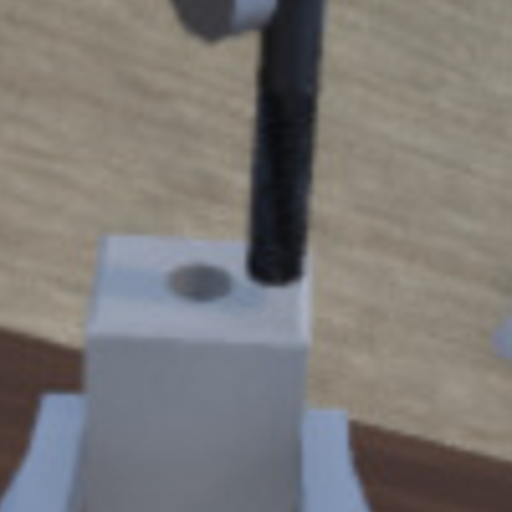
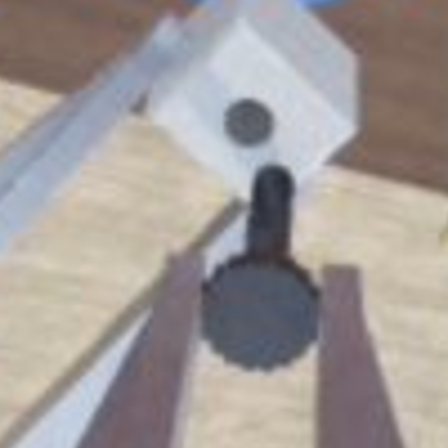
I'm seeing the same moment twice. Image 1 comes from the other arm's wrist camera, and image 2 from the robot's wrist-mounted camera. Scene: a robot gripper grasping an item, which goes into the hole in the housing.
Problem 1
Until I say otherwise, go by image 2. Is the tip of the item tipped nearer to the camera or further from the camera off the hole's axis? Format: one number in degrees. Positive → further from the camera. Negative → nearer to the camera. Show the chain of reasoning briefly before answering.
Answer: If it were straight, the item would be seen about 24° from end-on
It's seen about 24° from end-on
Its rear end leans 24 - 24 = 0°
Answer: 0

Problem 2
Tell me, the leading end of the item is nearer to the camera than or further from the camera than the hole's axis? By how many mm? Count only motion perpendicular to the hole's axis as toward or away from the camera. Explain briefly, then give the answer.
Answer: Image 2: tip at [273, 182], hole at [248, 123]
Image 1: tip at [275, 273], hole at [200, 282]
Let g be the gap along the axis, d the offset away from image 2's camera, and s the offset to the right in image 2
s ≈ 4.3 mm
In image 2 it looks 7.2 mm out along the axis: 0.37 g + 0.93 d - 0.02 s = 7.2
In image 1 it looks 1.2 mm out along the axis: 0.85 g - 0.43 d + 0.31 s = 1.2
Solving: g = 3.2 mm, d = 6.6 mm
Answer: further, 6.6 mm
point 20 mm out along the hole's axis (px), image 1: [207, 100]
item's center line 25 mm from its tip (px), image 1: [291, 34]
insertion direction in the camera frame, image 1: [-0.04, 0.76, 0.65]
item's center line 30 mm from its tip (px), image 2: [263, 284]
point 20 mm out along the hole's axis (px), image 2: [239, 184]
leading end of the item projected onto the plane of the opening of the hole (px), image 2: [274, 173]
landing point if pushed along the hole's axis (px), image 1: [273, 300]

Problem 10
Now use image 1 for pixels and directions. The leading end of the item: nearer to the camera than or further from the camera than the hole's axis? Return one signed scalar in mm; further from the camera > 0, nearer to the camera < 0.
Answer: -2.7

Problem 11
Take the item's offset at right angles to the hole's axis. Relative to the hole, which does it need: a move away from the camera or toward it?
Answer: away
